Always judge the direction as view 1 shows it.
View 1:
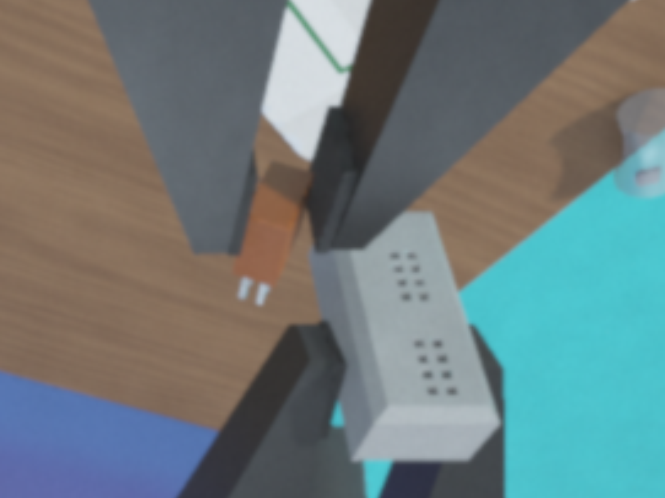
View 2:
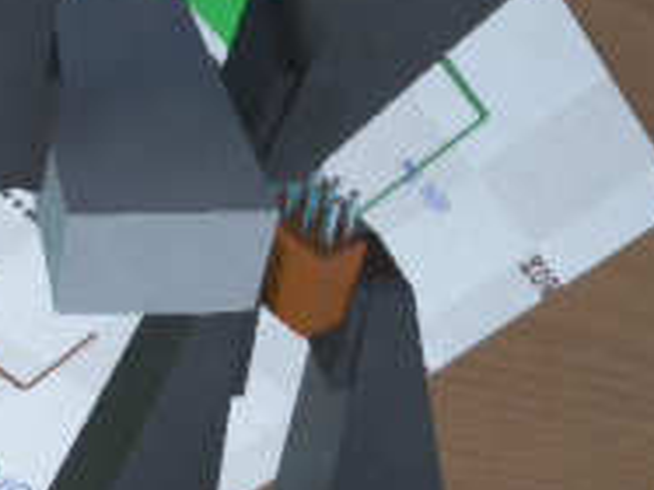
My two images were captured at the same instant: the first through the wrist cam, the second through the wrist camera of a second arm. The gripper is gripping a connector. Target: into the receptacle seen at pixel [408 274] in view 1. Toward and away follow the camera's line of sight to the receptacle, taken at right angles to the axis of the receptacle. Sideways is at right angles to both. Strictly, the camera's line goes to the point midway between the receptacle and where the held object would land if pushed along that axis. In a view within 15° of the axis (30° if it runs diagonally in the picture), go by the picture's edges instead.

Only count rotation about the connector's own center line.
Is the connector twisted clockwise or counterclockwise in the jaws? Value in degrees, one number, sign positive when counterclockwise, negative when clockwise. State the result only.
-26
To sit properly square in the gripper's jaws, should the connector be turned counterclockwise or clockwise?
counterclockwise
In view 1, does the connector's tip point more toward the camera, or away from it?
away
